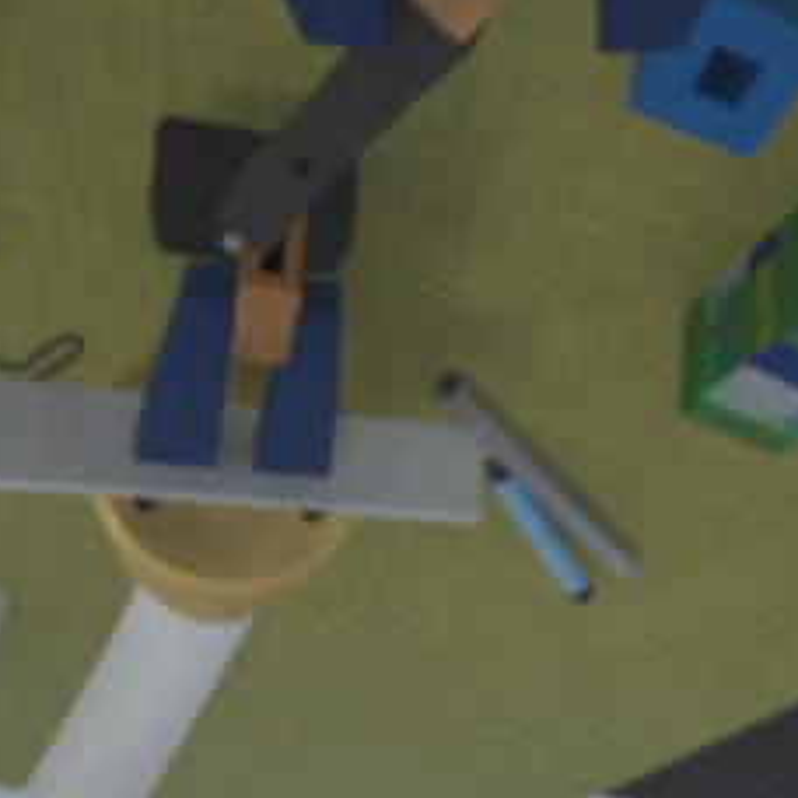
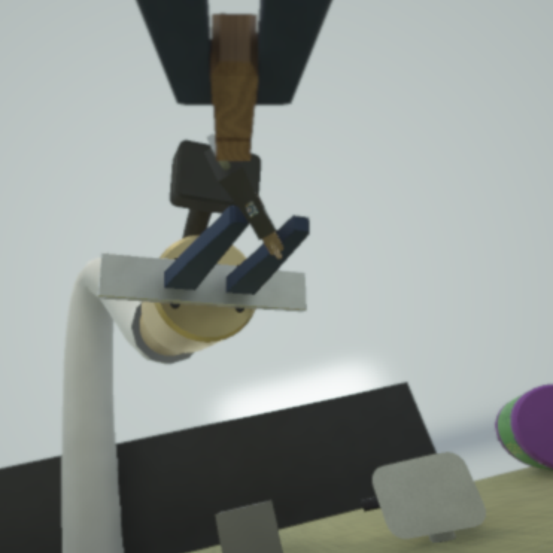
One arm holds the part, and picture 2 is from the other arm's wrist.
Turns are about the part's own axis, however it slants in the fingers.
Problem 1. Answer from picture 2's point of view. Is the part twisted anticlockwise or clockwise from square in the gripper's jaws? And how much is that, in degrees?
Anticlockwise, 24 degrees
